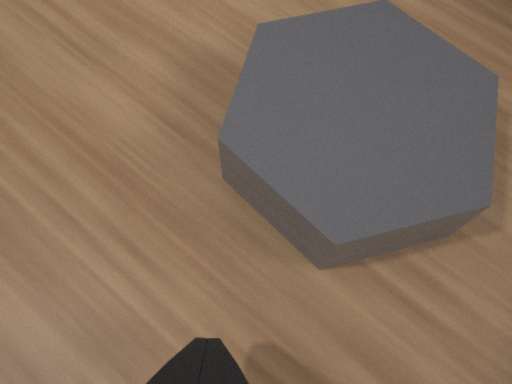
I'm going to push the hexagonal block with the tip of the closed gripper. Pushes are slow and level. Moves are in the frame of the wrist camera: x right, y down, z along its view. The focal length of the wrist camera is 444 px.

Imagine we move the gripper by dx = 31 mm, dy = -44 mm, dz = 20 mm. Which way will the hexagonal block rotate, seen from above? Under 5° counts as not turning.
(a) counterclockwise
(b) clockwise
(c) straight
c
